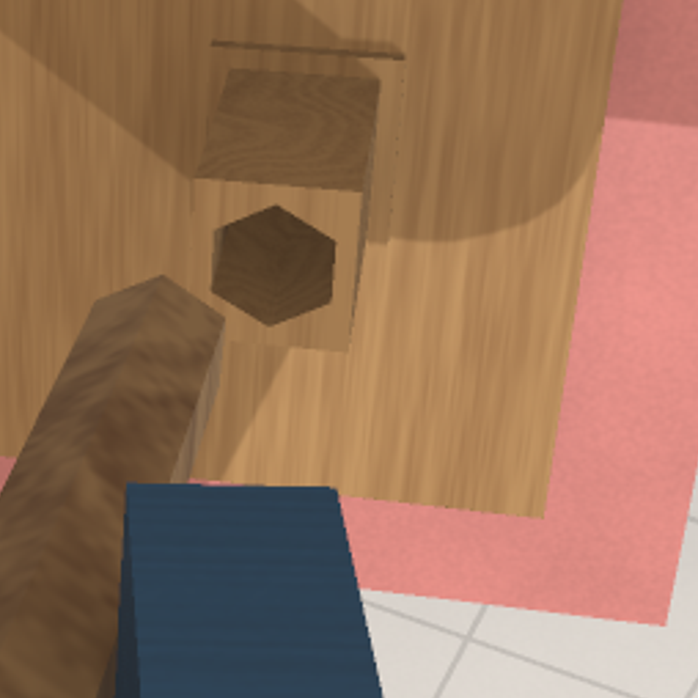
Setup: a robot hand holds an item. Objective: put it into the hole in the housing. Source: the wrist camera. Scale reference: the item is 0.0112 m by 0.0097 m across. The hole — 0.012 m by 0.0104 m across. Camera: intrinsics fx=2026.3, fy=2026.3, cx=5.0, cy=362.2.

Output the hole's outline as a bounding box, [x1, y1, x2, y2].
[210, 207, 335, 324]
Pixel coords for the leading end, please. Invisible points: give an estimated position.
(158, 341)
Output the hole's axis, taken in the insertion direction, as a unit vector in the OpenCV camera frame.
[0.22, -0.52, 0.83]
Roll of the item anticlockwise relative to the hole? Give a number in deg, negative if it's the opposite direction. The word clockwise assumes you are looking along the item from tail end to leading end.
-2
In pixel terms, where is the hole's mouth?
(272, 266)
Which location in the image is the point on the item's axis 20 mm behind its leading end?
(107, 467)
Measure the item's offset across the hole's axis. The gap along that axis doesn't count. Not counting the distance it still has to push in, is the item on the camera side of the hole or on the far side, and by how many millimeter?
On the camera side, 5.5 mm.
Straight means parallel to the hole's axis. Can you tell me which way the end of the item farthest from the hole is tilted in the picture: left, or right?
Left
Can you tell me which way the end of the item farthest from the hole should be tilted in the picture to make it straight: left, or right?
Right
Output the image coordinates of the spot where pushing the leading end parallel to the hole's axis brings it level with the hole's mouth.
(205, 190)
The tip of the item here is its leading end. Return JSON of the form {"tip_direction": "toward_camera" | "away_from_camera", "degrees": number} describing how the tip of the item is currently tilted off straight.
{"tip_direction": "away_from_camera", "degrees": 6}
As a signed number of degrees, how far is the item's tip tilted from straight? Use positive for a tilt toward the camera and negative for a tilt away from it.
-6°
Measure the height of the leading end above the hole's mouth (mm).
25.0
